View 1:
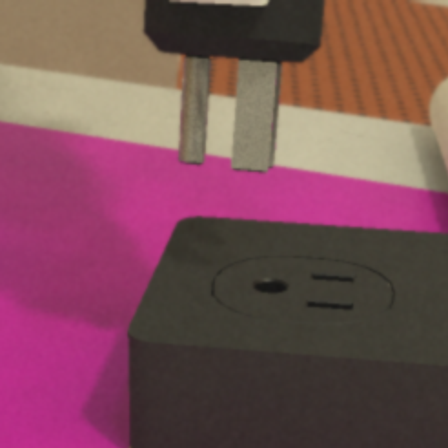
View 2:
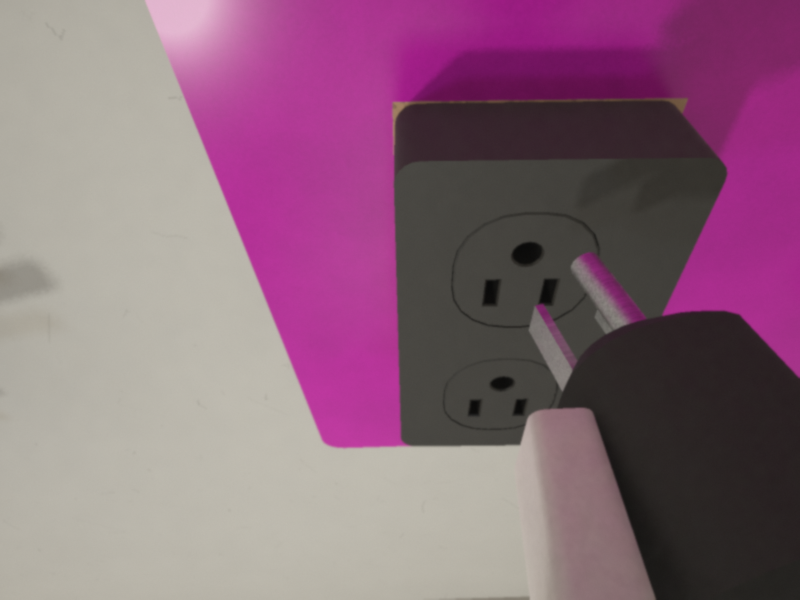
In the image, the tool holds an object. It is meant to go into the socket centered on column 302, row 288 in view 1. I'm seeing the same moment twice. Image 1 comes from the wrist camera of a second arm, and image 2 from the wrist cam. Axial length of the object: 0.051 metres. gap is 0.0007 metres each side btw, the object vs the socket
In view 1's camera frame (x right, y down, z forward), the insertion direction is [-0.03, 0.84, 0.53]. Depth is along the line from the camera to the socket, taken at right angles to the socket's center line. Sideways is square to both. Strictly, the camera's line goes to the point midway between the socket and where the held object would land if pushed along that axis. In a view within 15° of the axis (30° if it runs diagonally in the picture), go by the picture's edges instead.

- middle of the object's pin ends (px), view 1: (224, 166)
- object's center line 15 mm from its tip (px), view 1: (230, 76)
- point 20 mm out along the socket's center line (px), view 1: (309, 179)
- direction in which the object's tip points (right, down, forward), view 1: [-0.07, 0.94, 0.32]
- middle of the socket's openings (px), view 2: (523, 275)
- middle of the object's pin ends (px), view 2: (575, 288)
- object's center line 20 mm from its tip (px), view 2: (640, 383)
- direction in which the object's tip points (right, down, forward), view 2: [-0.24, -0.69, 0.68]
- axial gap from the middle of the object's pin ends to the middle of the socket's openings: 20 mm
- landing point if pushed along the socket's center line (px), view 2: (550, 217)
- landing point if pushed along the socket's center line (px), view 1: (221, 275)

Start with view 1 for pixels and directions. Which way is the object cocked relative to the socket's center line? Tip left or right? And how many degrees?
2 degrees left

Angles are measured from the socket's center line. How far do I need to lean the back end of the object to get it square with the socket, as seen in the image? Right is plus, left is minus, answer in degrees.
-2°

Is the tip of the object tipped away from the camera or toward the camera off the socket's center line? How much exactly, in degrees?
13 degrees toward

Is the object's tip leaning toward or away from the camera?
It's leaning toward the camera.

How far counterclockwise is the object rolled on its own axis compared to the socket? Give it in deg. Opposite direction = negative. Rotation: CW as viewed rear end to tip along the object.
0

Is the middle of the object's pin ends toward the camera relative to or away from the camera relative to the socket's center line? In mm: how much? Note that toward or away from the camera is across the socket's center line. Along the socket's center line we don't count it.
4 mm away

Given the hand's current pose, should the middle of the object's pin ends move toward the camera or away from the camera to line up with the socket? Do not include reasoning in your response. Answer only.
toward
